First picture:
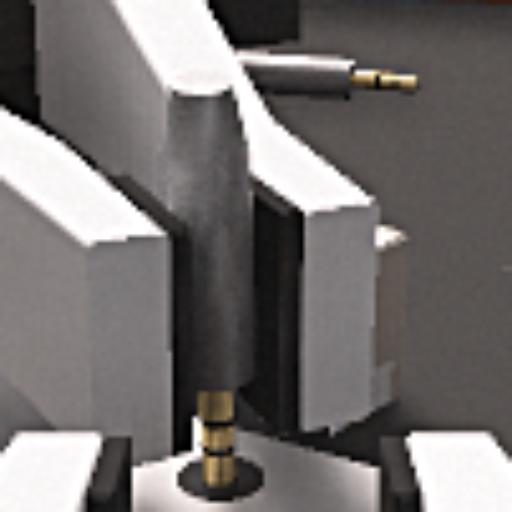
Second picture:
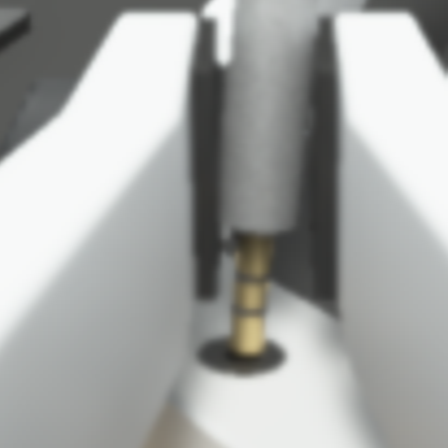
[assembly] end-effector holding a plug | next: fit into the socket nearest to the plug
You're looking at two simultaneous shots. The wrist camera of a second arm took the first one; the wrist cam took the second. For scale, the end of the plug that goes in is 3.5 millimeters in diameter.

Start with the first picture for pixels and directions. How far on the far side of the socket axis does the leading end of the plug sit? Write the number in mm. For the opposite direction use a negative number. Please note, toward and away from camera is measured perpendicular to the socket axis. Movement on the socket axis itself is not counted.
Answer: -0.7
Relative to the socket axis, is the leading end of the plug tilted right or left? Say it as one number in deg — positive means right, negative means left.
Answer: 1.4
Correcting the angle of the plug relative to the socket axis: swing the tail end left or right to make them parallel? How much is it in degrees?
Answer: Right, 1.4°
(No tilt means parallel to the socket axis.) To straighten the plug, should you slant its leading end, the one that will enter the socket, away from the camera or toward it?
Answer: toward
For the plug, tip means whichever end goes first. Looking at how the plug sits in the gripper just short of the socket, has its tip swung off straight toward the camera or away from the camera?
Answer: Its tip has swung 5.4° away from the camera.
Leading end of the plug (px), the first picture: x=220, y=479
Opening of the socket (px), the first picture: x=220, y=478
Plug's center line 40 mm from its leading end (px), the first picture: x=204, y=128
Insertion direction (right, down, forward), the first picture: [-0.03, 0.85, 0.53]
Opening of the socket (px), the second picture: x=242, y=355
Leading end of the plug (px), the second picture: x=245, y=350
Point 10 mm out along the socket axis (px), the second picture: x=243, y=264
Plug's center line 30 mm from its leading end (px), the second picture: x=271, y=56
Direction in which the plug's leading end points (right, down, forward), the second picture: [-0.10, 0.98, 0.18]
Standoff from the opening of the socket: 0.3 mm
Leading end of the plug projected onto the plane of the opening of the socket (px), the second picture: x=245, y=352
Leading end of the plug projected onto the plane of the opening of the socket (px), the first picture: x=220, y=481
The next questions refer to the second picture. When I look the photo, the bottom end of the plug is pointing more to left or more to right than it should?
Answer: left
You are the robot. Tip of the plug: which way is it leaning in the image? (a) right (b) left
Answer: b
